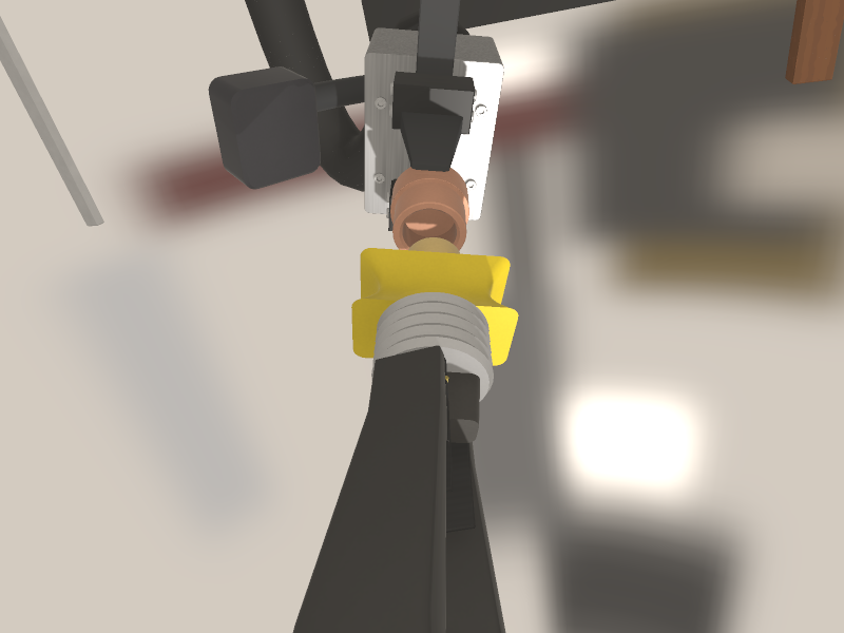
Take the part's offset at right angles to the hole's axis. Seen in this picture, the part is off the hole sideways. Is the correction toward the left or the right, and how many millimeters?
Toward the left, 1.3 mm
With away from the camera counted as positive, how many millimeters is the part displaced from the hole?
1.3 mm
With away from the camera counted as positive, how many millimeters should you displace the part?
-1.3 mm
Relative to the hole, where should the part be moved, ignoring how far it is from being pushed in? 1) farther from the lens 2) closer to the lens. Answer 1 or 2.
2
